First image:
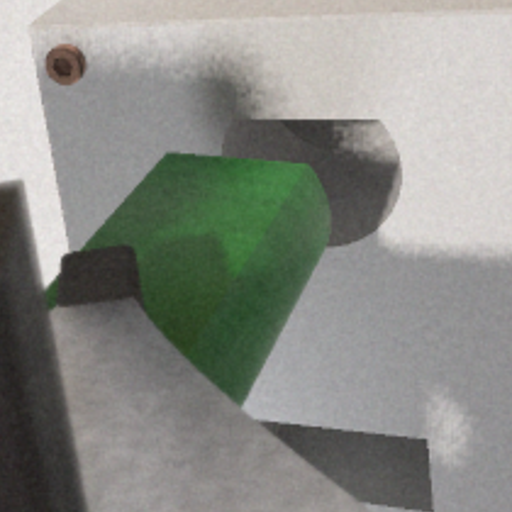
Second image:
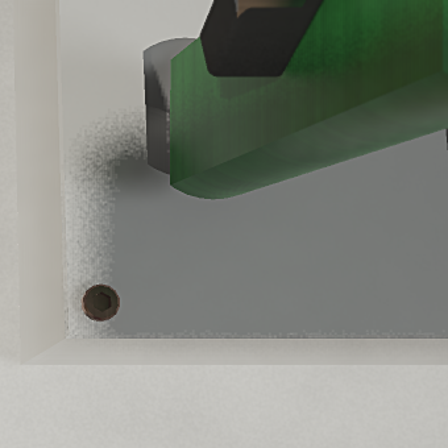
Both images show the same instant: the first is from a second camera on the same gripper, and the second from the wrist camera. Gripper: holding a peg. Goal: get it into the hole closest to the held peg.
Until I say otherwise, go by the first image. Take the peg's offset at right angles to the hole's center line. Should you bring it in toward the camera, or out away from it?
In toward the camera
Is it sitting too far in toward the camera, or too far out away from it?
Too far out away from it
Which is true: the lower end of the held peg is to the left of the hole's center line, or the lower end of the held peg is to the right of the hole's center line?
Left
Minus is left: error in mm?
-6 mm
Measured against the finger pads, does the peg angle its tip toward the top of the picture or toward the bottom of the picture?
Up
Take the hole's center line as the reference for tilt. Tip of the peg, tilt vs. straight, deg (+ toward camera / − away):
6°
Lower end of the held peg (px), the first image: (241, 203)
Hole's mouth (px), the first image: (308, 168)
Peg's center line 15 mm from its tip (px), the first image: (194, 271)
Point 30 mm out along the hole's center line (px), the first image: (260, 296)
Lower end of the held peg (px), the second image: (213, 123)
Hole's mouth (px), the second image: (188, 107)
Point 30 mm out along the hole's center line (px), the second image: (266, 19)
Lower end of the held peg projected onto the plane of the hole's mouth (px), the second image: (189, 146)
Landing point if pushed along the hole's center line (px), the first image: (259, 166)
